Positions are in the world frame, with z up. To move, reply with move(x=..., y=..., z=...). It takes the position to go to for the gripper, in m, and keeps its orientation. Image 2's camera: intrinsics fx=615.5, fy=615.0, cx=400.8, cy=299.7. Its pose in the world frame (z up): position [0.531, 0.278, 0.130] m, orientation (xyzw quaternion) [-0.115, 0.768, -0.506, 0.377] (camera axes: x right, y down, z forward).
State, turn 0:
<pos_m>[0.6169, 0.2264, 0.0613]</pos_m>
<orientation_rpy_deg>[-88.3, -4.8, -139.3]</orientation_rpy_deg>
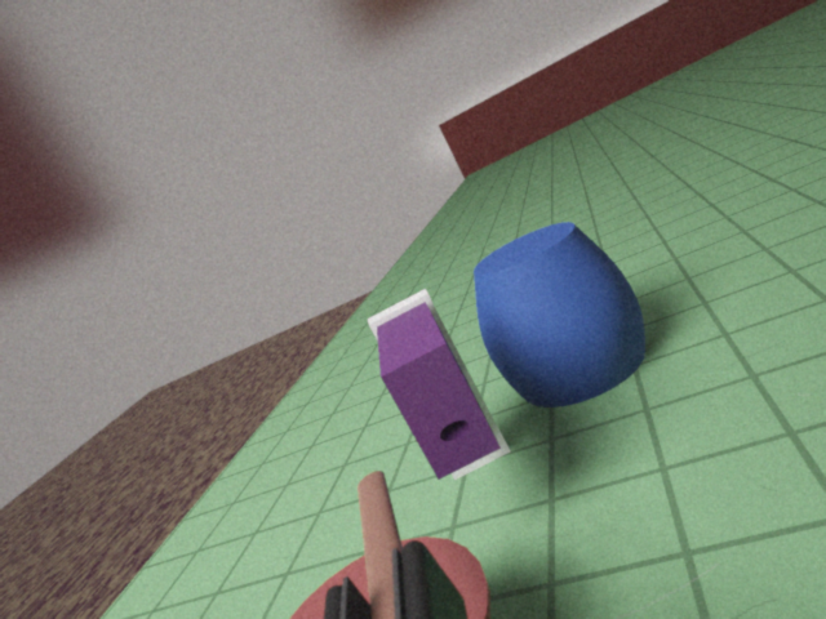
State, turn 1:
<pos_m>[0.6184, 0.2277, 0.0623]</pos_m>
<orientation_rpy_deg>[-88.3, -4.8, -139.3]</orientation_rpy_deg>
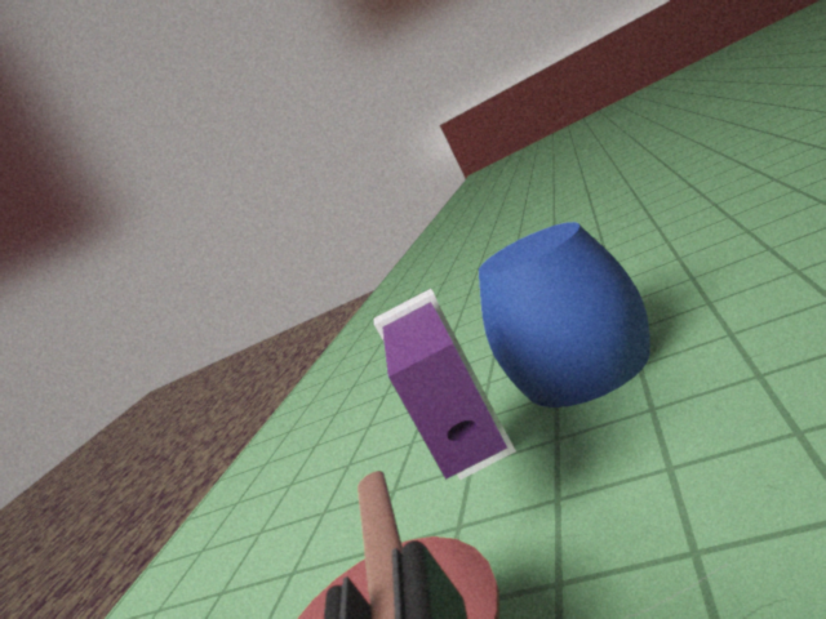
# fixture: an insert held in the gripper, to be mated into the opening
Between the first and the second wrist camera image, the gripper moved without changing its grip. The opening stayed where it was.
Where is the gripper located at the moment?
[0.6184, 0.2277, 0.0623]
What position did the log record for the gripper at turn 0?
[0.6169, 0.2264, 0.0613]
